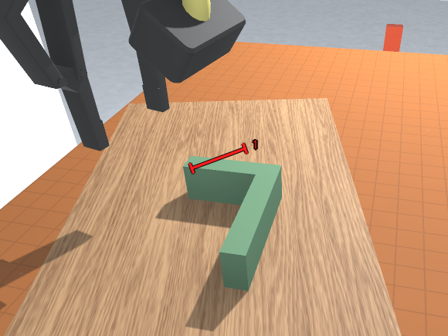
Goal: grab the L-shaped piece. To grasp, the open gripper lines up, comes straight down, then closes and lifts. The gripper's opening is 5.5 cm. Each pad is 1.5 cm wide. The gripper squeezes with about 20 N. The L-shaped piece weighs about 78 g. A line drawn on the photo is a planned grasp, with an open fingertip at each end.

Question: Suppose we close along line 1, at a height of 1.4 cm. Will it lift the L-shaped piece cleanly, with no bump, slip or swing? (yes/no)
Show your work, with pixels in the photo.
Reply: Open fingertips: (191, 168) and (245, 148)
Way in: clear.
Between the pads: nothing. They close 0.5 cm to the side of it.
Answer: no
